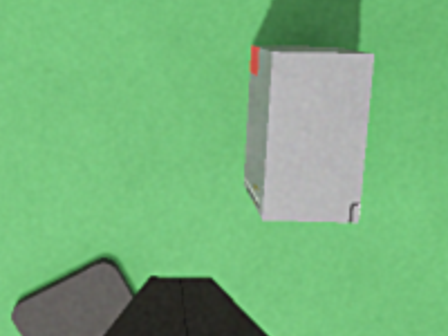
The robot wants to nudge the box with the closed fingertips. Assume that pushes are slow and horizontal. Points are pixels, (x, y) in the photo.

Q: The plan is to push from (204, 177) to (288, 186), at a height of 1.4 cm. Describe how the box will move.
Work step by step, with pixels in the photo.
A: In the photo, it goes mostly right.
The center of mass is at (300, 127). Projected to the push's height, it's at (293, 122).
The push's line passes below the center of mass.
Pushing right, below the center of mass, turns it counterclockwise.
Answer: It slides, and turns counterclockwise by about 40° (seen from above).
